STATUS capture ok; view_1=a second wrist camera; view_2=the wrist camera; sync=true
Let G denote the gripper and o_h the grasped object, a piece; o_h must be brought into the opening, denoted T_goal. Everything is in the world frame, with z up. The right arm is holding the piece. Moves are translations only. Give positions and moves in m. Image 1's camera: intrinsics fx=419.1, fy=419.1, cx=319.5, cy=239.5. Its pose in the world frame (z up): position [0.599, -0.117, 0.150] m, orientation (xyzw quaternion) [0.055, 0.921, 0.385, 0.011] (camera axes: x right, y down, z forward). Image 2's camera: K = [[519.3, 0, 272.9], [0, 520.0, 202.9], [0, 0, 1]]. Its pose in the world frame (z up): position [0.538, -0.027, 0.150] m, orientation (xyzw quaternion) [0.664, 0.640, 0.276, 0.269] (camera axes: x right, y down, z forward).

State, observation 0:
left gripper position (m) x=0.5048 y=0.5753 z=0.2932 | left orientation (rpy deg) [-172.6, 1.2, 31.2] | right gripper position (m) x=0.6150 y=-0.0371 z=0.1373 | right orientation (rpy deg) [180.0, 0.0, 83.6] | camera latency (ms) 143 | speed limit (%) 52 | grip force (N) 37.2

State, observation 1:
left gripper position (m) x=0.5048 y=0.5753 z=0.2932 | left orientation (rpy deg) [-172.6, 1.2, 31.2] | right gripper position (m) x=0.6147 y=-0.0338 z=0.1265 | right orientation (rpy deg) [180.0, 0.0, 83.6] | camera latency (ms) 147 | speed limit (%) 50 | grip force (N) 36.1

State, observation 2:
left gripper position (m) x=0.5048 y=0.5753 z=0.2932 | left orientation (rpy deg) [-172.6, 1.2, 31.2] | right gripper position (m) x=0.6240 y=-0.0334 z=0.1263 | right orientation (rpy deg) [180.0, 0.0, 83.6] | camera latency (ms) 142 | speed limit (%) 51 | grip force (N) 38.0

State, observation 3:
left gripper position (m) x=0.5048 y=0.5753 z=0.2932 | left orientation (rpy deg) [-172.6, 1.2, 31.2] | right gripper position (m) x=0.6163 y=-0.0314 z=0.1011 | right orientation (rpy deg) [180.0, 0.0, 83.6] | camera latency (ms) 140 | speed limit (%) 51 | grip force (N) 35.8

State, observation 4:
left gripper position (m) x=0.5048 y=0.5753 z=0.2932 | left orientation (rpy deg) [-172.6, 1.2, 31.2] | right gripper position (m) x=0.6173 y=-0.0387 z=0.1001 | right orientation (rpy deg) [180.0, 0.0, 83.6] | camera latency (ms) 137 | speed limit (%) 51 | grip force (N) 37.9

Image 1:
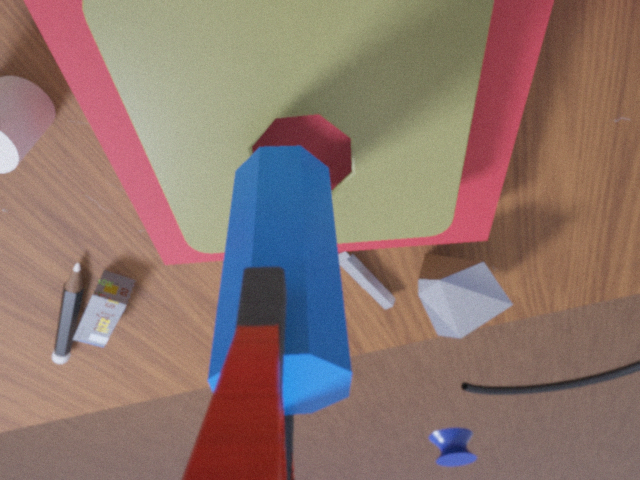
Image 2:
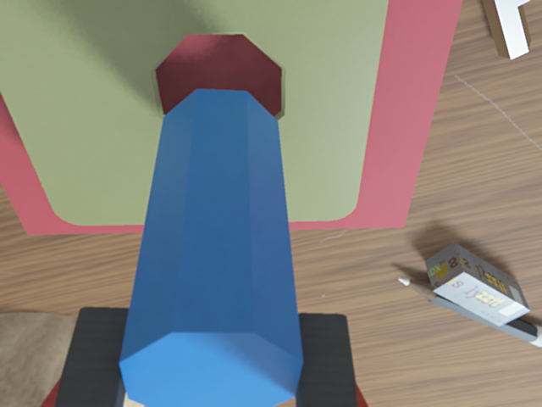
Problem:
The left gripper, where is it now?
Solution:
x=0.5048 y=0.5753 z=0.2932
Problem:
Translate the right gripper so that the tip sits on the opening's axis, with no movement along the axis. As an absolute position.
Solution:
x=0.6113 y=-0.0388 z=0.1001
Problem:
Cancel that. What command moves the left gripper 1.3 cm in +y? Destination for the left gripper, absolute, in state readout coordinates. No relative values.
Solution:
x=0.5048 y=0.5883 z=0.2932
